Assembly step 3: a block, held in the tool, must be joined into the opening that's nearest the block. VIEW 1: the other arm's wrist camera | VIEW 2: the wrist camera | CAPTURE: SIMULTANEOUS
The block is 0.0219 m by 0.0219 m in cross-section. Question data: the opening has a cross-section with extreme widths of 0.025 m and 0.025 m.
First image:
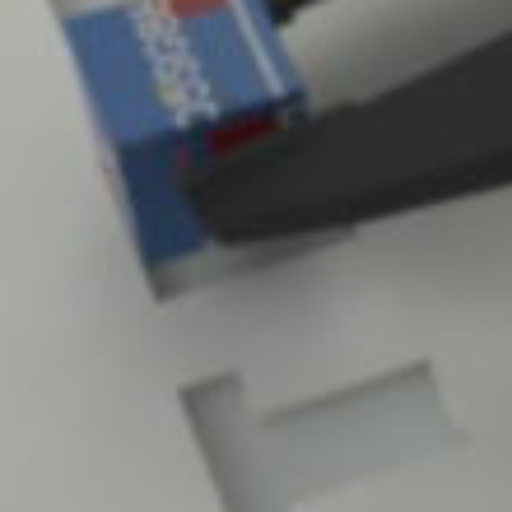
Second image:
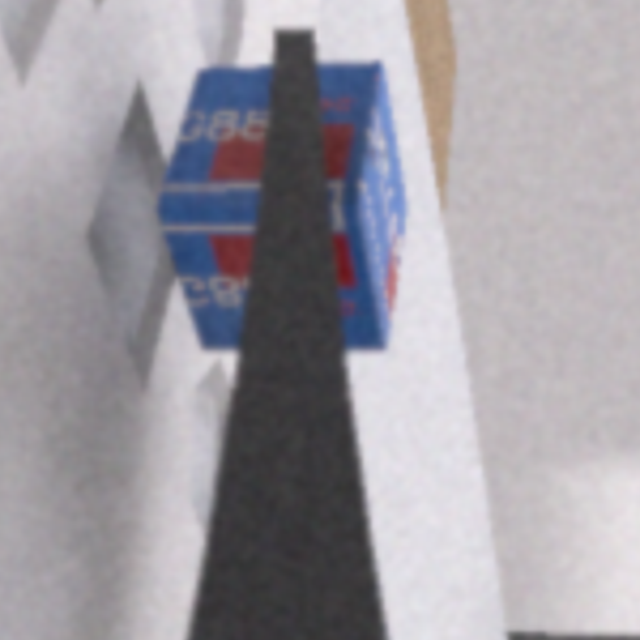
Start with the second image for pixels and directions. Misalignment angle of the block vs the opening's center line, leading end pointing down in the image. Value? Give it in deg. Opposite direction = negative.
0

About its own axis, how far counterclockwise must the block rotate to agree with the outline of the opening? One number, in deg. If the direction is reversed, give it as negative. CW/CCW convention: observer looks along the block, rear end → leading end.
0

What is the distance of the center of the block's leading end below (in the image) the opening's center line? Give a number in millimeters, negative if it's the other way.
-3

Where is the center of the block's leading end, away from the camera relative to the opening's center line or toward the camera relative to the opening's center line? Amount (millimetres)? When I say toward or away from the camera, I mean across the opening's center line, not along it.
0 mm
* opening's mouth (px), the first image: (226, 198)
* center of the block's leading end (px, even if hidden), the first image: (209, 178)
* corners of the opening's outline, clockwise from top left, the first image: (98, 159), (292, 100), (357, 237), (156, 303)
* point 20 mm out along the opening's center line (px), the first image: (200, 81)
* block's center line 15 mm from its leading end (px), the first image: (189, 89)
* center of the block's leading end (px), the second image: (197, 209)
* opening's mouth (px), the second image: (141, 235)
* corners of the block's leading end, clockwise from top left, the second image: (195, 72), (232, 209), (199, 345), (155, 208)
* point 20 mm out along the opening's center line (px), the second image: (319, 233)
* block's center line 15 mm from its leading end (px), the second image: (332, 207)
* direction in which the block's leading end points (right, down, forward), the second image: [-0.96, 0.01, 0.27]
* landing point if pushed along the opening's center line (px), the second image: (140, 210)
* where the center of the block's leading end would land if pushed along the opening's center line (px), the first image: (218, 215)
